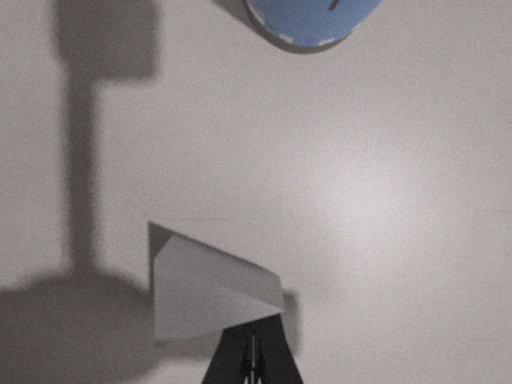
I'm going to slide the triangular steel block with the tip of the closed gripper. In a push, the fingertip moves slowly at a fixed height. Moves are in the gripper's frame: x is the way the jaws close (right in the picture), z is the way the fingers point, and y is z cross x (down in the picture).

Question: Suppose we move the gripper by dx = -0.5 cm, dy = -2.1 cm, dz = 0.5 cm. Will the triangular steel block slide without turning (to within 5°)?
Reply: No

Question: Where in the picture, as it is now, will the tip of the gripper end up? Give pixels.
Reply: [242, 282]

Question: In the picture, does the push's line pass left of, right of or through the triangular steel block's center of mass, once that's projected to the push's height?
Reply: Right of it

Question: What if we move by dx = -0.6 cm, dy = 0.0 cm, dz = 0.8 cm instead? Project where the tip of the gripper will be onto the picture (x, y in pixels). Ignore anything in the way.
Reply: [241, 311]

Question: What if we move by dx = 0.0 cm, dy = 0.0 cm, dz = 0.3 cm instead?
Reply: [252, 319]

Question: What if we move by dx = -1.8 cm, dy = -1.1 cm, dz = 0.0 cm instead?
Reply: [215, 306]
